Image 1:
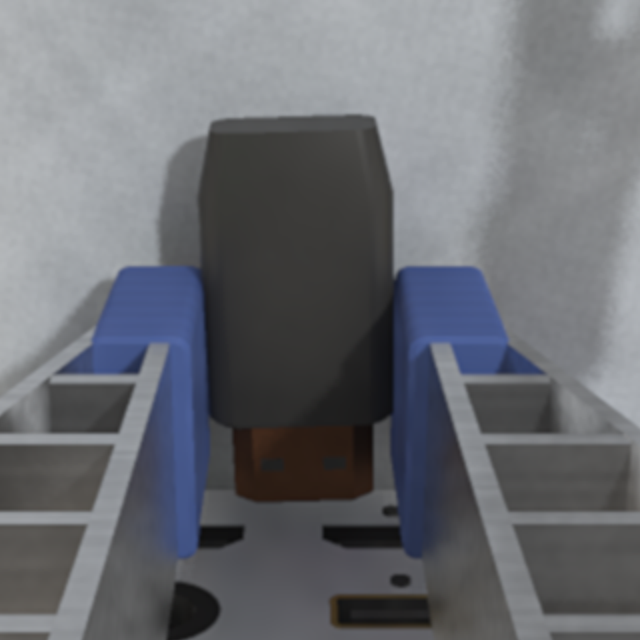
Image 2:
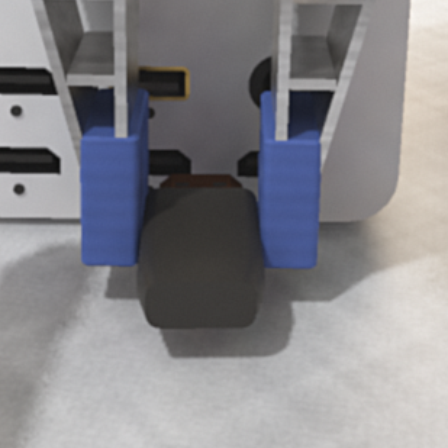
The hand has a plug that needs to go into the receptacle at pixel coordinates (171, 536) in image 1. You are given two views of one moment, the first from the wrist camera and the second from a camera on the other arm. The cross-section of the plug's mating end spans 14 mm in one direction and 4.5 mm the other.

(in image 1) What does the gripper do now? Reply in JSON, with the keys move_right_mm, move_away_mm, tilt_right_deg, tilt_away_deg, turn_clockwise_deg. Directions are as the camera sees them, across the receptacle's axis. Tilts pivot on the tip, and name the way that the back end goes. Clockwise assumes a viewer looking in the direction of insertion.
{"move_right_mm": -13.4, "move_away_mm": -1.8, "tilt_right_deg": 2, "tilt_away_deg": 0, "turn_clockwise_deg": 0}
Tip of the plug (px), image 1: (304, 493)
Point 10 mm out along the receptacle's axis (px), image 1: (168, 445)
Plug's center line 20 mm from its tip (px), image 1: (298, 304)
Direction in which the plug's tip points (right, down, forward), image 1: [0.03, 0.92, 0.38]
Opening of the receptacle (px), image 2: (279, 164)
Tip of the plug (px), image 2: (200, 185)
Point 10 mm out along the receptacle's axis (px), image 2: (281, 190)
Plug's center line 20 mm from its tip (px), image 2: (201, 243)
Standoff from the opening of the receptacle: 3.7 mm
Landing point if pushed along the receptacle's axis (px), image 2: (201, 176)
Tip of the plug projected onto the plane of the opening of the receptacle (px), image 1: (304, 525)
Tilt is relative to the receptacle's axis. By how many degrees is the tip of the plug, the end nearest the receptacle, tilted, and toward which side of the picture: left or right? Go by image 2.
2° to the left
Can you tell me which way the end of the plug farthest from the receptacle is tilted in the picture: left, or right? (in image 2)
Right
